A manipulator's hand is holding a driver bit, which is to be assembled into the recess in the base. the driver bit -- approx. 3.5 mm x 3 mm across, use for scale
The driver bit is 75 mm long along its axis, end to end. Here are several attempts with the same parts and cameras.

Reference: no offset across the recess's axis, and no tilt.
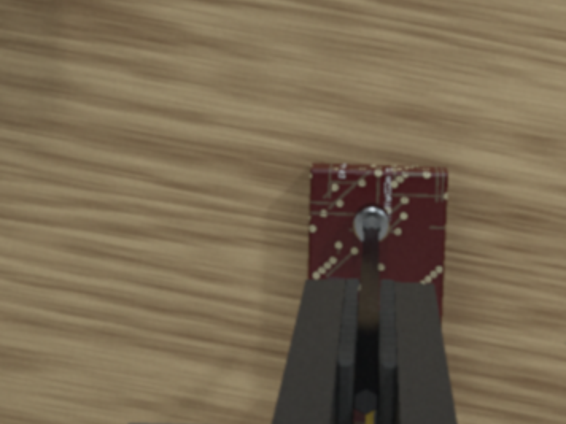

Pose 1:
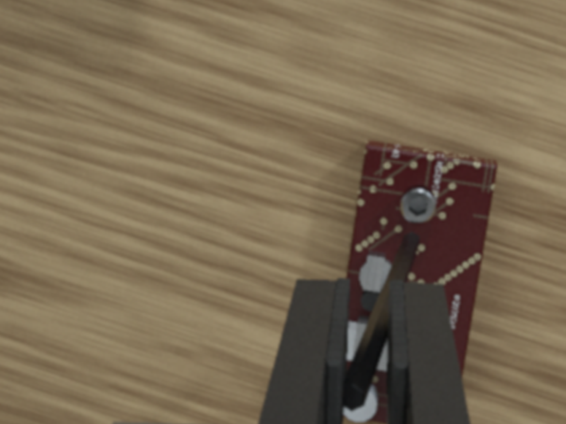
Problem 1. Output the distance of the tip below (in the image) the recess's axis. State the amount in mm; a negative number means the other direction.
2.9
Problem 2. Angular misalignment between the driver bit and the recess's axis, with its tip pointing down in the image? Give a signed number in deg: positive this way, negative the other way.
0

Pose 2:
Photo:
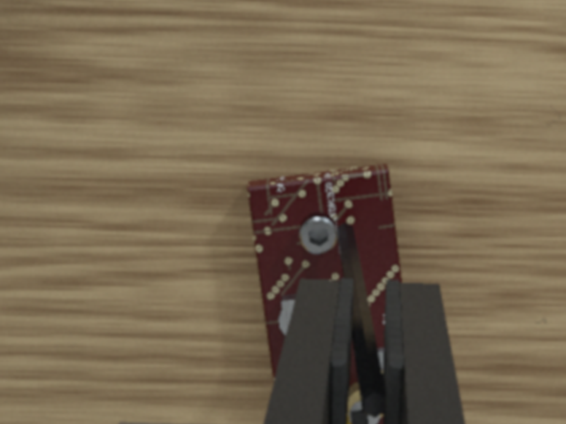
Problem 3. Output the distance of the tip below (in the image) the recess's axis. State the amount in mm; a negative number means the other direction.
-1.0
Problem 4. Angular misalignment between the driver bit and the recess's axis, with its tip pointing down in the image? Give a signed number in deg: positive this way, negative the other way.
-2

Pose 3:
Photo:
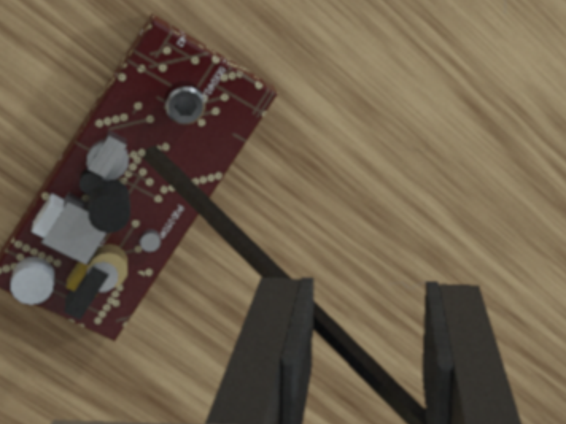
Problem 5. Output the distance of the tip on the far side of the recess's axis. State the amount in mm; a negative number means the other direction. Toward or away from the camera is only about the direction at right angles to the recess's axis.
3.2
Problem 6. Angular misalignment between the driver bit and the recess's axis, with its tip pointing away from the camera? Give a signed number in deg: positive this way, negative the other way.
-20
